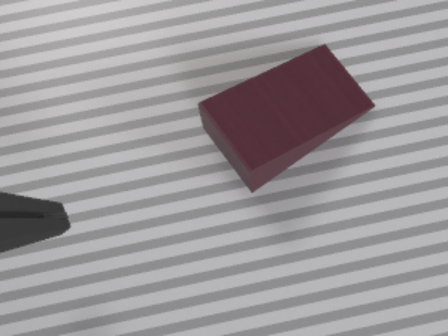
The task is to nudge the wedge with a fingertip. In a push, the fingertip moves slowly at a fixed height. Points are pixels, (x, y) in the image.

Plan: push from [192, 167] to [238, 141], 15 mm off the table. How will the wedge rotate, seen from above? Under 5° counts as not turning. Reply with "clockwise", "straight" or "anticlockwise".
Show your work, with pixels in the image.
In the image, it goes mostly right.
The center of mass is at [271, 121].
The push's line passes through the center of mass.
Pushing right, through the center of mass, slides it with almost no turn.
Answer: straight
